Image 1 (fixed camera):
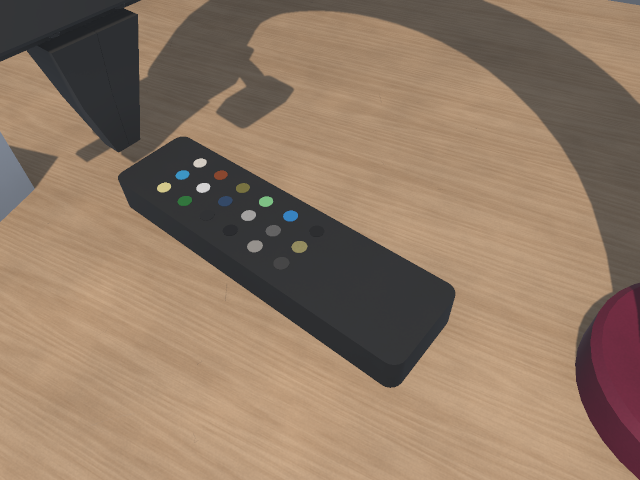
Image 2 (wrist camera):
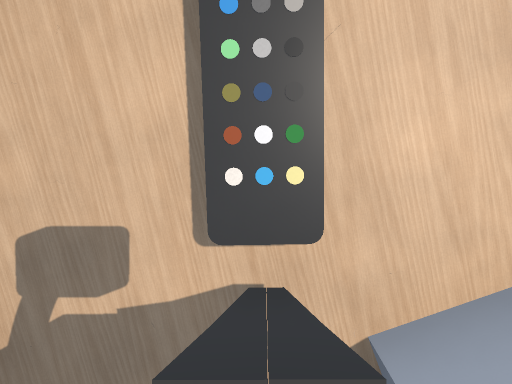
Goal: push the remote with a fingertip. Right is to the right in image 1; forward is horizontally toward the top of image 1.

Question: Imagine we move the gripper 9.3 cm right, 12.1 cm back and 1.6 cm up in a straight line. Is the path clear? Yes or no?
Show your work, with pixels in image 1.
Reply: Path of the gripper's tip: (123, 143) to (269, 298)
Height above the table: 1.4 cm to 3.0 cm
After 2.1 cm, a finger hits the remote at (154, 152).
Answer: No
